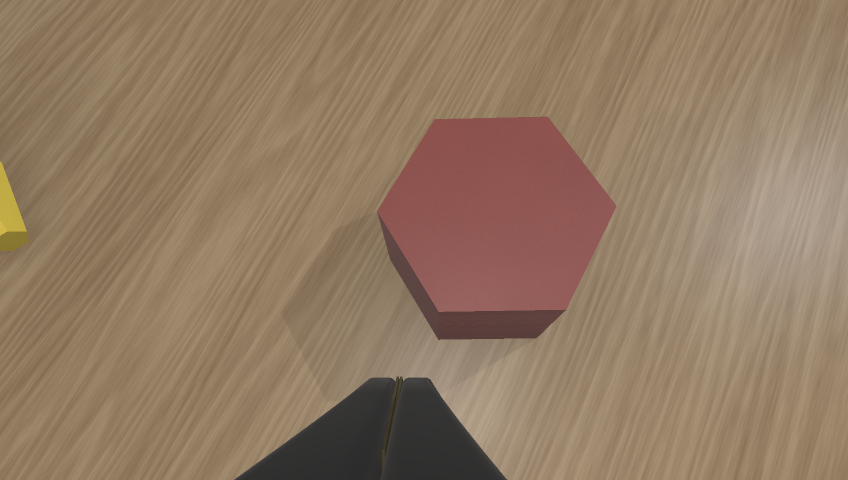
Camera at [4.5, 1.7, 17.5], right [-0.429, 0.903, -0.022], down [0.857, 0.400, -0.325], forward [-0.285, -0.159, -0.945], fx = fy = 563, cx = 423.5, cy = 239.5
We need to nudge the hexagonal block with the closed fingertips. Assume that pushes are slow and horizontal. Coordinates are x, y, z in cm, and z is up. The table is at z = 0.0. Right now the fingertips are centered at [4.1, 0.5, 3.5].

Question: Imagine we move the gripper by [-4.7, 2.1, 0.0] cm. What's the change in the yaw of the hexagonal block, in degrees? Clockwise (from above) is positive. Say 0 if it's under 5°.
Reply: -21

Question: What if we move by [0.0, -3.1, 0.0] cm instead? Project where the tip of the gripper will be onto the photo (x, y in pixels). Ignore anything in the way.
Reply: [288, 341]

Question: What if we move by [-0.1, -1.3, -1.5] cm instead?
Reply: [360, 376]

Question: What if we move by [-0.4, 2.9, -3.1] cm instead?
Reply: [503, 432]

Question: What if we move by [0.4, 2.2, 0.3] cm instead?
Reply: [478, 453]
